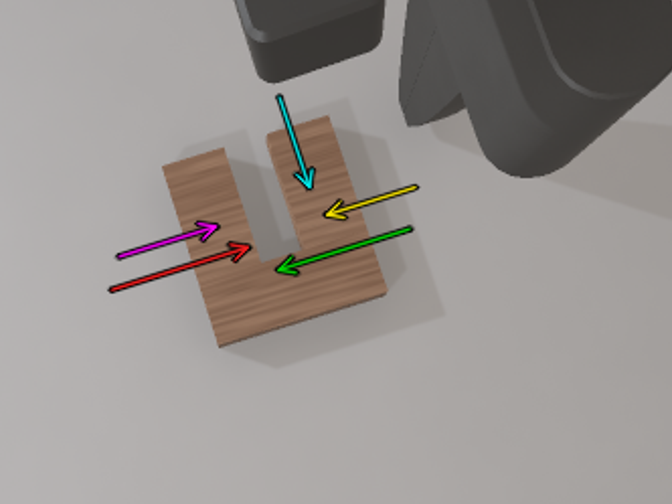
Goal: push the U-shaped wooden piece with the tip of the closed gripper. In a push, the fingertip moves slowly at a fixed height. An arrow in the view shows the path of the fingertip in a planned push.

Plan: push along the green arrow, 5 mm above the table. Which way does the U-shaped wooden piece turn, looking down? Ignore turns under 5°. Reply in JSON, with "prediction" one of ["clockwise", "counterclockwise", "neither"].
{"prediction": "clockwise"}
